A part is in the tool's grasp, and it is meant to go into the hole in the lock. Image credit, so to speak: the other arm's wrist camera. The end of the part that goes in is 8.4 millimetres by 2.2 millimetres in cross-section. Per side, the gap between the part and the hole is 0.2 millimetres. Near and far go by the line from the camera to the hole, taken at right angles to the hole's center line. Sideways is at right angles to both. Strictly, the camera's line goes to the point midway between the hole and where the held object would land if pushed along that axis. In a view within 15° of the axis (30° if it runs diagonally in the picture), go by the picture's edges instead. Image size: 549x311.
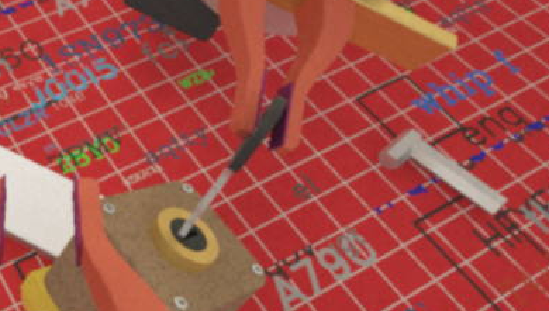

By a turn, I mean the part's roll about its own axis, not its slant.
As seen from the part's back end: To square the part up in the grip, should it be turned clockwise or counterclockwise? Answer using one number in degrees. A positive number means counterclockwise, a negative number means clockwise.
25

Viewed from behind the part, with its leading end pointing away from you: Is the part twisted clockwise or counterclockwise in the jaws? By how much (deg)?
25 deg clockwise

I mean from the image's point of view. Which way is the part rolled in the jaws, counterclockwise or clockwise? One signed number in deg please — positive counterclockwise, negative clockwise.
-25
